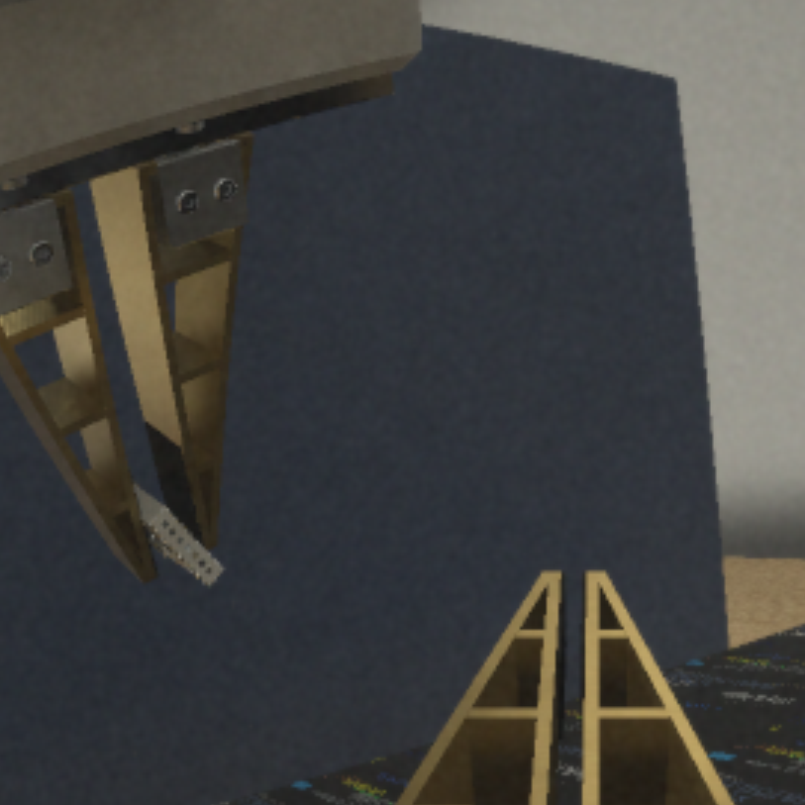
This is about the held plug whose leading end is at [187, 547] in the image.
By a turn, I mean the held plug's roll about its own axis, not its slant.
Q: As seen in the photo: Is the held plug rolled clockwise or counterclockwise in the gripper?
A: counterclockwise

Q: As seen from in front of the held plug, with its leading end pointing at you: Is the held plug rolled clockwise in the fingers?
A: no
